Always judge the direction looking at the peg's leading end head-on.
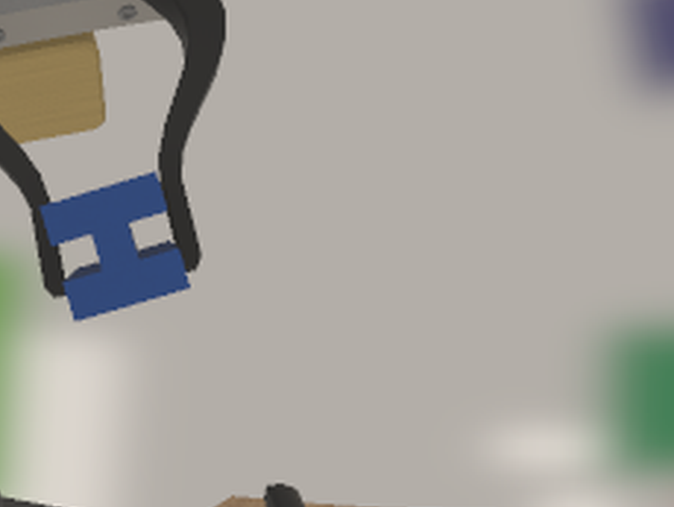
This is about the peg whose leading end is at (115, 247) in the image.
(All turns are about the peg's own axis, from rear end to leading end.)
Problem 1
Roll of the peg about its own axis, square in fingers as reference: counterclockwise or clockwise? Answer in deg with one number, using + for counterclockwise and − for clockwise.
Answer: 6.0

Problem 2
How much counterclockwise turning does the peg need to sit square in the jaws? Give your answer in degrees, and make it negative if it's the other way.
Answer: -6.0
